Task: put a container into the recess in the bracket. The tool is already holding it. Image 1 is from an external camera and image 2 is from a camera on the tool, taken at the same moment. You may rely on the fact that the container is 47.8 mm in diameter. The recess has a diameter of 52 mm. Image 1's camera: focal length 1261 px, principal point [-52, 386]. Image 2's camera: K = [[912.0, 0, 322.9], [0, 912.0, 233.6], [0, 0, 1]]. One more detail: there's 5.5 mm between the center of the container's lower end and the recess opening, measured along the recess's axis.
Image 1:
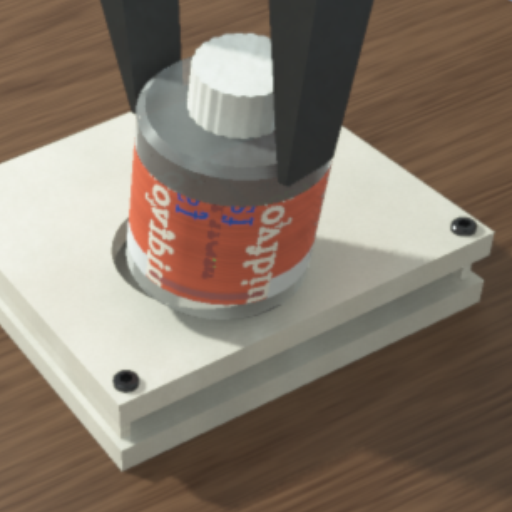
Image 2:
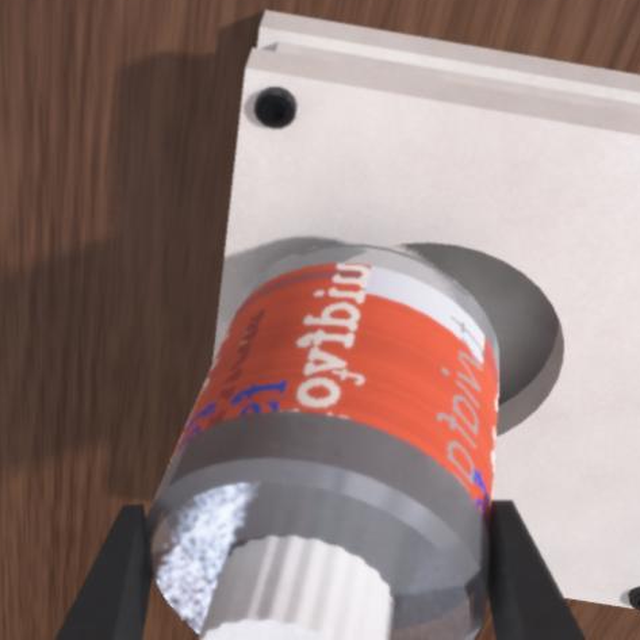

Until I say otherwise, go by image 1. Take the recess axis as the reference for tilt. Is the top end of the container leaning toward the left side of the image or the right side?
Right side

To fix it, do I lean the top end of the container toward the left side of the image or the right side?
Left side

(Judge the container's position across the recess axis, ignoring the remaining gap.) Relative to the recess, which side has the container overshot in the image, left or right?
Right

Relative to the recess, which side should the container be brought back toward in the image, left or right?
Left

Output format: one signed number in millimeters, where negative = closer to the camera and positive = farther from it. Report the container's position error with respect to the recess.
-12.2

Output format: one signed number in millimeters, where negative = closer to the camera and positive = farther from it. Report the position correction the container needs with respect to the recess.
12.2

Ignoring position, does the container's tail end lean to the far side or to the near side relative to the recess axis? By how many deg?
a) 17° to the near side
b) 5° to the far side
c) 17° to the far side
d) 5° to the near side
d

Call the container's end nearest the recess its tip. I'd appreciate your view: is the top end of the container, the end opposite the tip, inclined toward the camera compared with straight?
Yes
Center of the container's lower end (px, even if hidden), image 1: [215, 259]
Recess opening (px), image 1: [205, 246]
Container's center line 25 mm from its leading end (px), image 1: [226, 188]
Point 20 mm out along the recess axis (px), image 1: [206, 187]
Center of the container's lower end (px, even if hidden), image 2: [365, 346]
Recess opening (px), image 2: [422, 356]
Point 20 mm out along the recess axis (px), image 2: [424, 435]
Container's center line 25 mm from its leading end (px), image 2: [340, 450]
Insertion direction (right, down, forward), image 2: [0.07, -0.56, 0.82]
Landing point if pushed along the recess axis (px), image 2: [366, 327]
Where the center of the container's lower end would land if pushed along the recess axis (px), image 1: [215, 274]

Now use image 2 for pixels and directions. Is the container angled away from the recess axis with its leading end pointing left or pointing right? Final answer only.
Right
